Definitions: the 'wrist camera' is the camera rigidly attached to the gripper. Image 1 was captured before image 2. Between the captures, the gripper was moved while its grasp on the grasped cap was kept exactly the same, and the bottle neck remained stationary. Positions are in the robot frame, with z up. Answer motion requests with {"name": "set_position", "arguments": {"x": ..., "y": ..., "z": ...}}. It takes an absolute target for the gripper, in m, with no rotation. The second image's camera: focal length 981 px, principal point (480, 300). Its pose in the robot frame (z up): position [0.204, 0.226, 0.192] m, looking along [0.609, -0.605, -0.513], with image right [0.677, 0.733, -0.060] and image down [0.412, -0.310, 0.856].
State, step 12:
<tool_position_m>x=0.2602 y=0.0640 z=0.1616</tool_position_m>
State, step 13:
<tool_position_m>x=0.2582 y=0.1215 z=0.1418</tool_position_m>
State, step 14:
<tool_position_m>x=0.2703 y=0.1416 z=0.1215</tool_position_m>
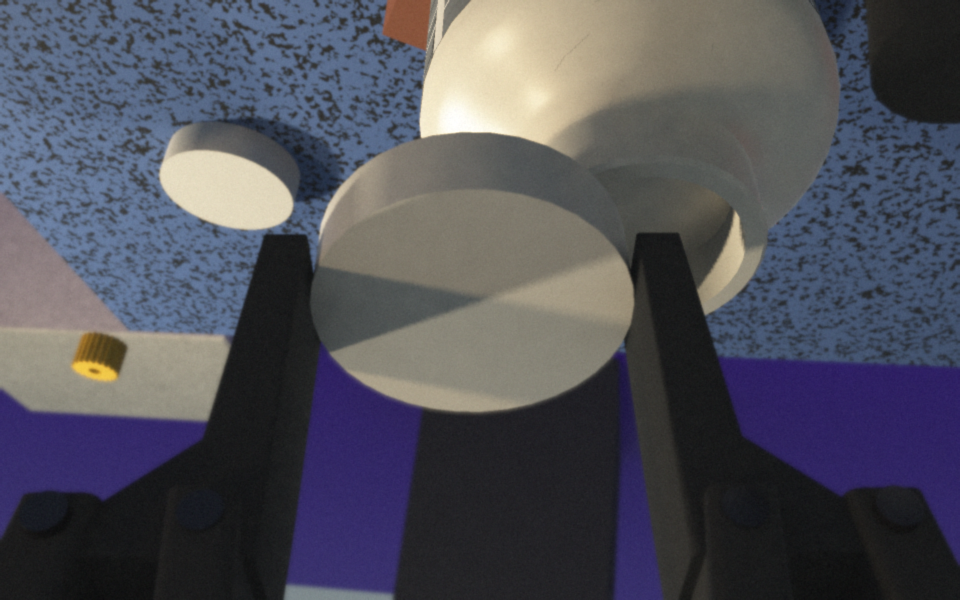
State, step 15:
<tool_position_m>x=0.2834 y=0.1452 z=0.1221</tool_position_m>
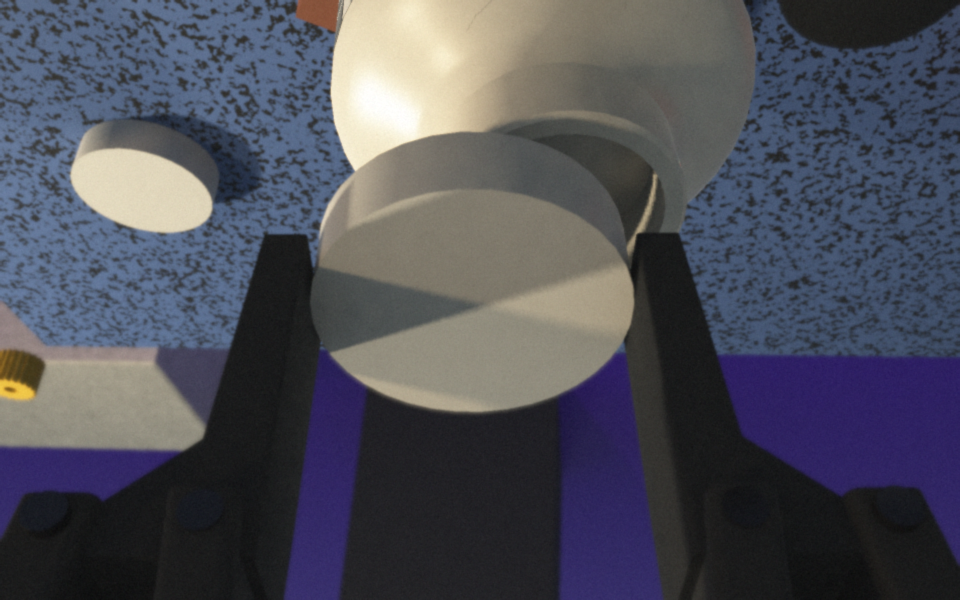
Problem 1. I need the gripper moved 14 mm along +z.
{"name": "set_position", "arguments": {"x": 0.2834, "y": 0.1452, "z": 0.1361}}
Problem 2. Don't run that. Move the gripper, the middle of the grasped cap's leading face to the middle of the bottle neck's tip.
{"name": "set_position", "arguments": {"x": 0.2932, "y": 0.1532, "z": 0.1140}}
